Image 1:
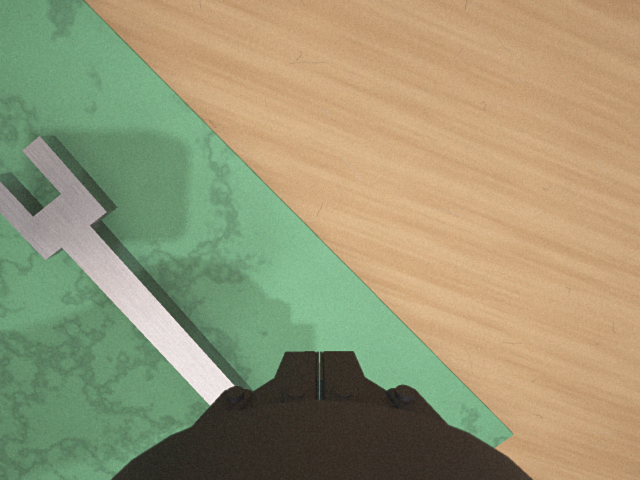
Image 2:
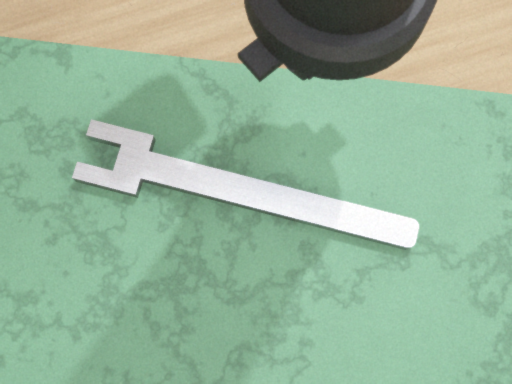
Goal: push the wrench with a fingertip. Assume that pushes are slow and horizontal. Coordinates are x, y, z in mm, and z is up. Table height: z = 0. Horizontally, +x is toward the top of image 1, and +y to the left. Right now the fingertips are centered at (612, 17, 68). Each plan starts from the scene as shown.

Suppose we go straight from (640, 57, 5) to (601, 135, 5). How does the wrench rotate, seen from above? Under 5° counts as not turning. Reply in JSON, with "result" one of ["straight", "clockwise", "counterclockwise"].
{"result": "counterclockwise"}

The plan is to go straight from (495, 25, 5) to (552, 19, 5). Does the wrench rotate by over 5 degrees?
Yes.

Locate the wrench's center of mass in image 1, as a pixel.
(161, 320)

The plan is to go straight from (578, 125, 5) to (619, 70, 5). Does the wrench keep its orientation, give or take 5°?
No

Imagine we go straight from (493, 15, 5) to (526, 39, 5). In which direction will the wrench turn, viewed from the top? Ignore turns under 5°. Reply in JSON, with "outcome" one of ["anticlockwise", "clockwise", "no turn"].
{"outcome": "no turn"}

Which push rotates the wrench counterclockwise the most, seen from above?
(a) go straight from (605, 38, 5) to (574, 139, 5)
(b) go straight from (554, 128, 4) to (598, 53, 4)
(b)
